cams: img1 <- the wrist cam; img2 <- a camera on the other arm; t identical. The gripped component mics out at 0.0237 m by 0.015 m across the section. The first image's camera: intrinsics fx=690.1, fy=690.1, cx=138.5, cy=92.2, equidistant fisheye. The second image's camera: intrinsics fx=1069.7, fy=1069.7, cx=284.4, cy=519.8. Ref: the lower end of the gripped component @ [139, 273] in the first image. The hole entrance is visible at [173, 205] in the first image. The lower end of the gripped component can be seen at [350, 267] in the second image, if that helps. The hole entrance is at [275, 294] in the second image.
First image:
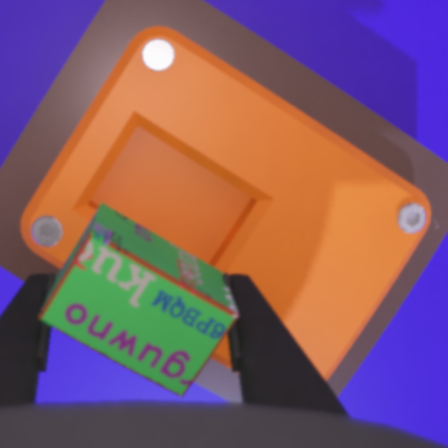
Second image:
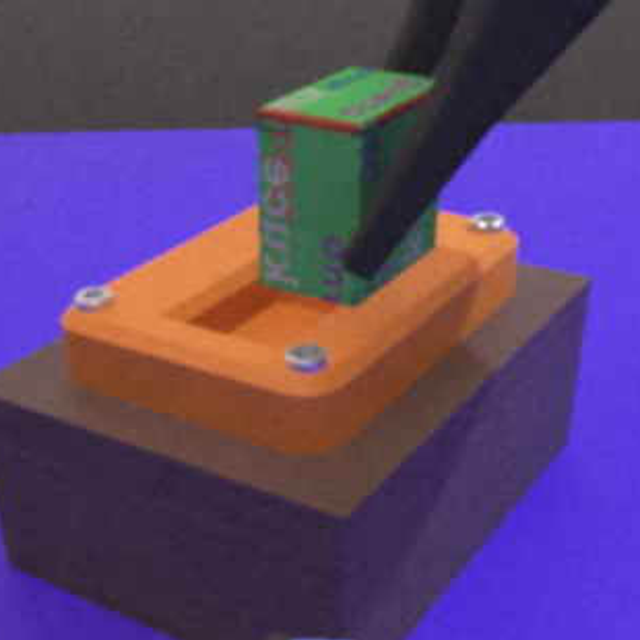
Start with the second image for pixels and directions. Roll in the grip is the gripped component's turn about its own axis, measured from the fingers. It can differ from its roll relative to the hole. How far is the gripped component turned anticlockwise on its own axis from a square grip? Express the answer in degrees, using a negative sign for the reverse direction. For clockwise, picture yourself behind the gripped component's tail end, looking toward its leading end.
-31

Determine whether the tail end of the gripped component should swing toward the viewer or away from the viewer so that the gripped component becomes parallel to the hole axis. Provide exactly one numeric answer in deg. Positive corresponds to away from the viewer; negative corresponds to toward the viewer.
0

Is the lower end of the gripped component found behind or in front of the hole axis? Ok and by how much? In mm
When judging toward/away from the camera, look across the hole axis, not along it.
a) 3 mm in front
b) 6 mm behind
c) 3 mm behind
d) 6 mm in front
d

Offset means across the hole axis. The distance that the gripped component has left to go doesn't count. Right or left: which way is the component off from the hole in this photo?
It's off to the right.

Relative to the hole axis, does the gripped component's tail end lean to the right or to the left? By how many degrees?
Right, 1°

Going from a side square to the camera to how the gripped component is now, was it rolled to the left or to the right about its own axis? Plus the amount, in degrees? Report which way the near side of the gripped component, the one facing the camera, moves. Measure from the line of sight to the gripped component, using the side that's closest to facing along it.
Left, 28°
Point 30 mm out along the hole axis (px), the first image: [183, 240]
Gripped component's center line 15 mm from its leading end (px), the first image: [138, 300]
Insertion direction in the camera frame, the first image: [0.00, 0.00, 1.00]
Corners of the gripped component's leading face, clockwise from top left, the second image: [264, 285], [346, 232], [430, 251], [354, 308]
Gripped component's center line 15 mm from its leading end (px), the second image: [353, 160]
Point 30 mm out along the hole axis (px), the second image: [268, 82]
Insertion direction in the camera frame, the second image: [0.03, 0.81, 0.58]
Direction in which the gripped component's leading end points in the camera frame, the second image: [0.01, 0.81, 0.59]
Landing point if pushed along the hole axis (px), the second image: [350, 309]
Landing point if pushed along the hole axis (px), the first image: [139, 264]
